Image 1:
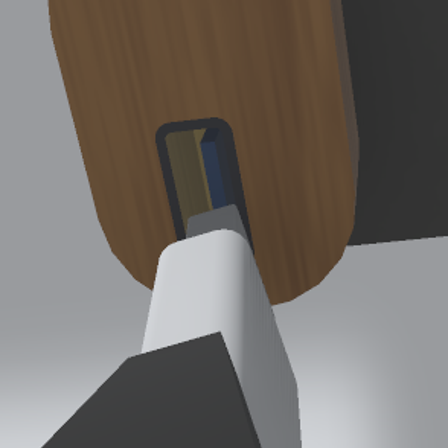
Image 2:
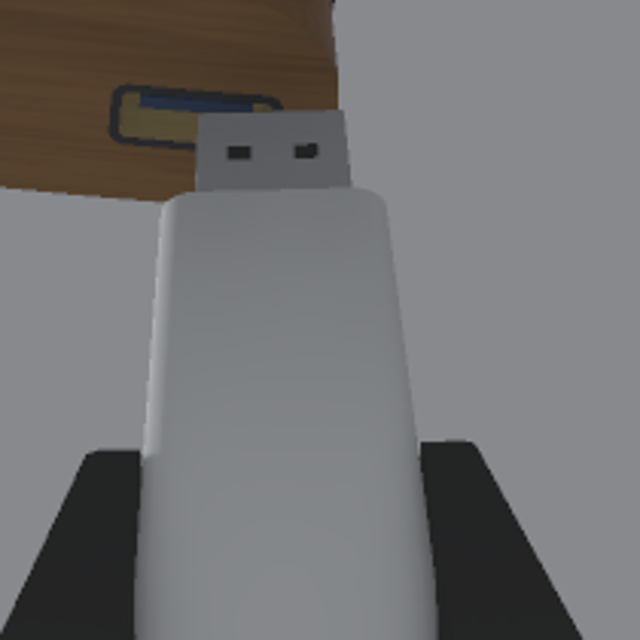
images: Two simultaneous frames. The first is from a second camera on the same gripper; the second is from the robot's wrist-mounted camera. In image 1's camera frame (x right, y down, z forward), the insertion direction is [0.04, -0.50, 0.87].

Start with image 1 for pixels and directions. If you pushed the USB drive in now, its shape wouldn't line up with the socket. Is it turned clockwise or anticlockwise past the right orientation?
It's turned anticlockwise past it.

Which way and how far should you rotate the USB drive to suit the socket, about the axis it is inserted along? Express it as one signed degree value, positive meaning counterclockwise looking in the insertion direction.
-8°

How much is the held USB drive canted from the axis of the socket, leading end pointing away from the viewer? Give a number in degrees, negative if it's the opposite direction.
5

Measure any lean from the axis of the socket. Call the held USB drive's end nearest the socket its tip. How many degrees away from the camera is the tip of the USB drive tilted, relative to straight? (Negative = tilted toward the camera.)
5°
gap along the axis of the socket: 2.5 mm
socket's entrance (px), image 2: (195, 120)
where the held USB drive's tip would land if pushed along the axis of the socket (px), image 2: (270, 112)
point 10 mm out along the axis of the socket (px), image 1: (188, 241)
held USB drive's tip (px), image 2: (271, 132)
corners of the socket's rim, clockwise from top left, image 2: (122, 91), (273, 104), (265, 148), (118, 136)

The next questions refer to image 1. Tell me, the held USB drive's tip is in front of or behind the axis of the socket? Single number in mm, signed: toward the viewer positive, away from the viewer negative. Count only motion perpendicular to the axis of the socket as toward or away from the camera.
-4.8

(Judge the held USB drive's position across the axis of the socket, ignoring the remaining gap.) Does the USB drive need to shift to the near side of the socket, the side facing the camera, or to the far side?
near
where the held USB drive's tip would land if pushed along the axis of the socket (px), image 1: (236, 257)
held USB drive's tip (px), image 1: (232, 268)
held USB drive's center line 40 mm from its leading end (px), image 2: (282, 514)
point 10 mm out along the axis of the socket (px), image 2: (193, 205)
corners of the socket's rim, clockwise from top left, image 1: (164, 133), (221, 126), (245, 257), (191, 262)
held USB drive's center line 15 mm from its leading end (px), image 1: (229, 342)
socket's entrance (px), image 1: (206, 196)

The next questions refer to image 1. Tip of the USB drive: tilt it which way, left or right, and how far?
5° to the right

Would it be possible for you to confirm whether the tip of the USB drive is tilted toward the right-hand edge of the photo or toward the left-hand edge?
It is tilted toward the left-hand edge.

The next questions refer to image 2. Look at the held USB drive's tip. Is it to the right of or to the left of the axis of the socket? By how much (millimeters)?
right, 6.4 mm

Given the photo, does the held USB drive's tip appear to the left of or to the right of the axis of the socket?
right

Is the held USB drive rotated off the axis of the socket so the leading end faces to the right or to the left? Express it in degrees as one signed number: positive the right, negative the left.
1
